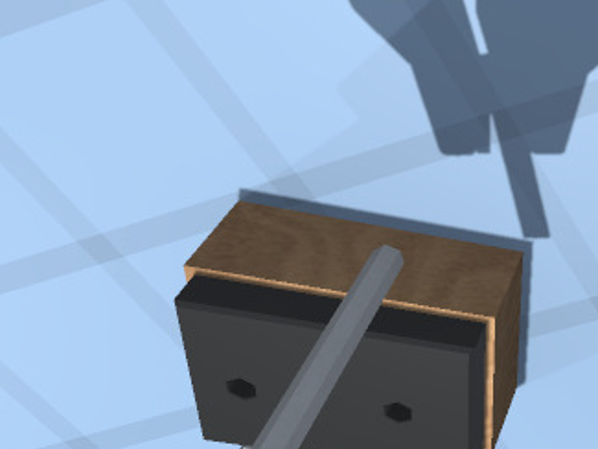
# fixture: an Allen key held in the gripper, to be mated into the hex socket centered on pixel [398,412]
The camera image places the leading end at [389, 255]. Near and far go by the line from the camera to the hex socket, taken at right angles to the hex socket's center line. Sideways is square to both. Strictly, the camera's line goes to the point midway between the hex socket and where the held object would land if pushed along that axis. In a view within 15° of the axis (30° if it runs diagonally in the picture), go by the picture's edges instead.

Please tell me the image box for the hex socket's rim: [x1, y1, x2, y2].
[384, 403, 411, 422]

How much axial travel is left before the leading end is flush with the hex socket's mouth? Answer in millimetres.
0.2 mm

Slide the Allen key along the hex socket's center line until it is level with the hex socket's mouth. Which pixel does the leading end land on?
[389, 255]

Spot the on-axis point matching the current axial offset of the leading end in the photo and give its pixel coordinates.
[397, 413]

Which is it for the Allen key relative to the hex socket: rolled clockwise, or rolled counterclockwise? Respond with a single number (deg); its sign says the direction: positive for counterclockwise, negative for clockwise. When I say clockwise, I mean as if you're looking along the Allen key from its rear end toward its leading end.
14

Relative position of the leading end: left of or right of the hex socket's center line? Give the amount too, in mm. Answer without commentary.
Left, 10.6 mm

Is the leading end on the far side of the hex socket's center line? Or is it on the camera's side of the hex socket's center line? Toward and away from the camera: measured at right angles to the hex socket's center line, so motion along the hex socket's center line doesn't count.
Camera's side

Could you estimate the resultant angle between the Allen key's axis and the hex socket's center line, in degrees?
0 degrees
